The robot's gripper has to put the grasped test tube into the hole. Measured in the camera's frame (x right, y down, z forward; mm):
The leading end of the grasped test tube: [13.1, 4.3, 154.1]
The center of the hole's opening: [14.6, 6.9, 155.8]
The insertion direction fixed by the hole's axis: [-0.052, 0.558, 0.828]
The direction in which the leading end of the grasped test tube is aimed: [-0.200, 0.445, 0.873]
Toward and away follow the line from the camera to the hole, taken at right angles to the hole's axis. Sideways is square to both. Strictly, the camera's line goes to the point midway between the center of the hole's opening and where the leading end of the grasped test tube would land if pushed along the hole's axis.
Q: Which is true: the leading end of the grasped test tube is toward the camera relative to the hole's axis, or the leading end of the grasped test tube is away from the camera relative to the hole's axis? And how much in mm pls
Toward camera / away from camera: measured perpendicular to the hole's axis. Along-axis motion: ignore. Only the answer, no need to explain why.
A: Away, 1 mm
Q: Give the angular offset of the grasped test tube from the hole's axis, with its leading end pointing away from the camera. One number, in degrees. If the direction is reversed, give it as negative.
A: 5
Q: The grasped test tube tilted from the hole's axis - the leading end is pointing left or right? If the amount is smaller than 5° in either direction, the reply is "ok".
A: Left
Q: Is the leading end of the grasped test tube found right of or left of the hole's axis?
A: Left
